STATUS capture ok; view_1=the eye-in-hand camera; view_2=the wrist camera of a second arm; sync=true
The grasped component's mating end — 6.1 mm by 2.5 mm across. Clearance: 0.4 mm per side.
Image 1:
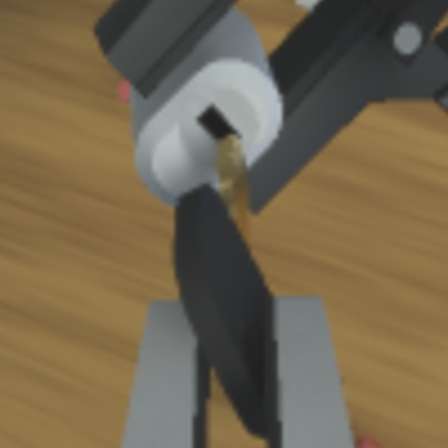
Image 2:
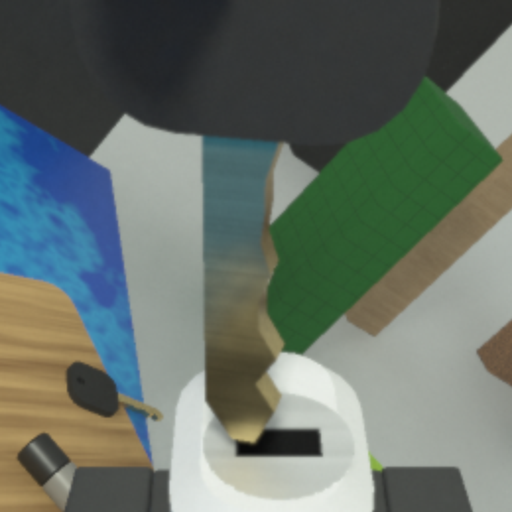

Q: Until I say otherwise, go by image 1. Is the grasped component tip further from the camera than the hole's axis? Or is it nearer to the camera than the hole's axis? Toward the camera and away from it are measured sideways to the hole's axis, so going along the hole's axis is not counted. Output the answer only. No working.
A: Further
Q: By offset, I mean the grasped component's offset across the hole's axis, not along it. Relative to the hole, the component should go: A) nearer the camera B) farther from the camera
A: A
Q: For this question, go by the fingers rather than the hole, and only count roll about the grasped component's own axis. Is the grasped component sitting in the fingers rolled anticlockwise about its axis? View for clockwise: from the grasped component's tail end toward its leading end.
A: Yes
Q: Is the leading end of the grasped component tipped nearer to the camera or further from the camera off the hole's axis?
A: Nearer
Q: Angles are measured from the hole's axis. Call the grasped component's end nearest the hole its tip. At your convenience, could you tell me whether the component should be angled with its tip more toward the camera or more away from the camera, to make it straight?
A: Away
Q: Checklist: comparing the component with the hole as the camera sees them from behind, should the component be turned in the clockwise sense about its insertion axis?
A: No
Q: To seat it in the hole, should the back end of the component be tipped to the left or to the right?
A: right
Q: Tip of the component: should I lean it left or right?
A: Left.
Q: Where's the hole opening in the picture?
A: [219, 127]
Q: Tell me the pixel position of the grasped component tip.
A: [230, 143]
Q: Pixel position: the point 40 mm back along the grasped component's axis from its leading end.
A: [231, 324]
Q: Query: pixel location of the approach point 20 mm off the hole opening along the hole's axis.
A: [233, 192]
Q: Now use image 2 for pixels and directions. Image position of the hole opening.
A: [278, 442]
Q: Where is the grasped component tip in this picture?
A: [247, 431]
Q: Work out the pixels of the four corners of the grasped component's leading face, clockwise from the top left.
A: [240, 420], [262, 424], [254, 442], [231, 438]
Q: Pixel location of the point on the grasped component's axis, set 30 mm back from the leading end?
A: [250, 49]
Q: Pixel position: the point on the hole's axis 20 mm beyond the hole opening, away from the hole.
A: [284, 225]
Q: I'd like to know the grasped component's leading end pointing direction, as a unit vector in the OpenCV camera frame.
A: [-0.01, 0.91, 0.41]
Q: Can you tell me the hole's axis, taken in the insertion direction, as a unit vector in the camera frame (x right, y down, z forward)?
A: [0.00, 0.85, 0.53]
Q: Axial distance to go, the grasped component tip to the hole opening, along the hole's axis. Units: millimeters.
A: 1.2 mm
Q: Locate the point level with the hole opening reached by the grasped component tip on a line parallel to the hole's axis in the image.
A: [247, 442]
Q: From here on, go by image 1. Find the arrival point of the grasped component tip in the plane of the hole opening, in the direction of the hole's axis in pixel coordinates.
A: [229, 139]
